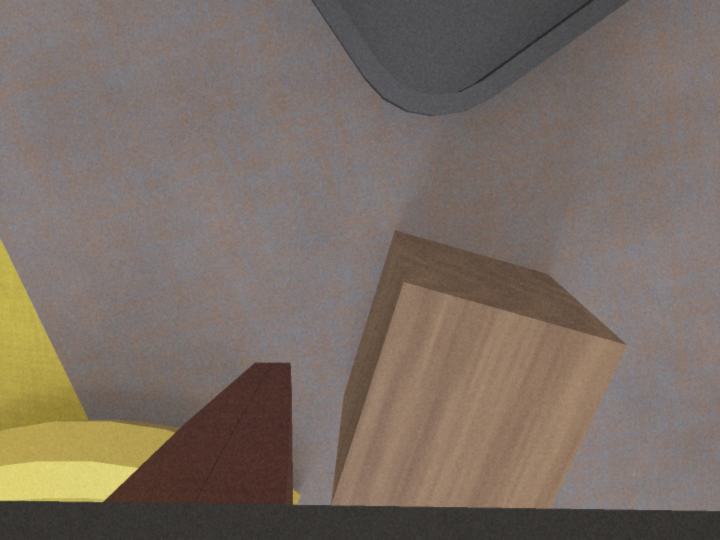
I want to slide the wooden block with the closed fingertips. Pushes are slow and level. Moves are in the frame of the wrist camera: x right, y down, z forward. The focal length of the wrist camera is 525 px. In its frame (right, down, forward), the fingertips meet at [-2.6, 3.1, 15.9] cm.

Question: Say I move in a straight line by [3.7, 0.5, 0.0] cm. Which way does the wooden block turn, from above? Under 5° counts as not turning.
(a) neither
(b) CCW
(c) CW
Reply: a
